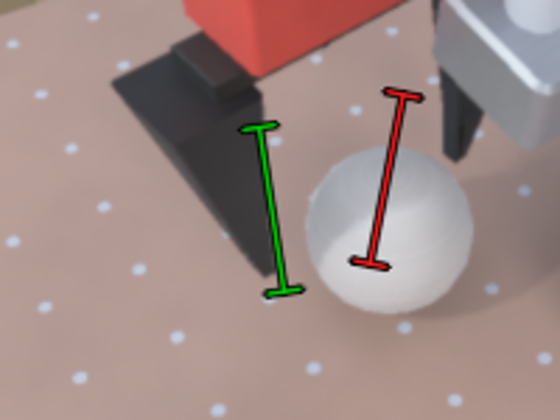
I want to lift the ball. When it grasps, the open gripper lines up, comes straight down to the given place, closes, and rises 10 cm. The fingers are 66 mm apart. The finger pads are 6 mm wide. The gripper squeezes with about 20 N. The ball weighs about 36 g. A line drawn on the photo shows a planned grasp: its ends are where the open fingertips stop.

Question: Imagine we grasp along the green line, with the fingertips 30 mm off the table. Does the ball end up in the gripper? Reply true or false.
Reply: false
